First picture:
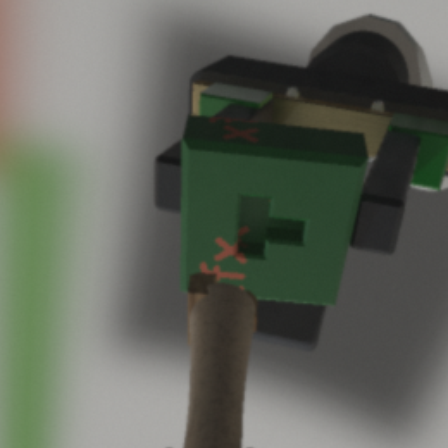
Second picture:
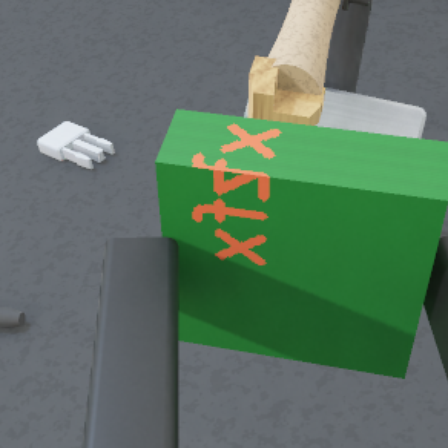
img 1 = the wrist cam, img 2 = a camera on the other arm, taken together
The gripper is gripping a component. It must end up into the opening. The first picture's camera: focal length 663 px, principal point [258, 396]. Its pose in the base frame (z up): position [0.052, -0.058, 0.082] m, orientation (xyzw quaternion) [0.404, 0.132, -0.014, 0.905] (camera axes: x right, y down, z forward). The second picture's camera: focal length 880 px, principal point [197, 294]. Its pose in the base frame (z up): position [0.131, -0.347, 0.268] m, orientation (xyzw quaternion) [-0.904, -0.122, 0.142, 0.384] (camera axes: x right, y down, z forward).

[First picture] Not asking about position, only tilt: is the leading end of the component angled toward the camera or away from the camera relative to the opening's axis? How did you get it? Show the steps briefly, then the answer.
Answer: If it were straight, the component would be seen about 37° from end-on
It's seen about 39° from end-on
Its back end leans 39 - 37 = 2° away from the camera, so its leading end points toward the camera
So: toward
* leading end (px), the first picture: [224, 294]
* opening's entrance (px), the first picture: [271, 230]
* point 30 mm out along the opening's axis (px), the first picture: [270, 298]
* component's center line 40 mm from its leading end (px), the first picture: [214, 422]
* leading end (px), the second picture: [280, 119]
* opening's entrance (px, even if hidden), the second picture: [311, 224]
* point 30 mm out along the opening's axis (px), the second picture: [332, 126]
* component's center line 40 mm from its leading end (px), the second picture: [312, 13]
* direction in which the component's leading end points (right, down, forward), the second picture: [-0.25, 0.76, -0.60]
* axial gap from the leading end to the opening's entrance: 29.6 mm
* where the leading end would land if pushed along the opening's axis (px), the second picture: [254, 214]
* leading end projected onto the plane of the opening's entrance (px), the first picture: [230, 227]
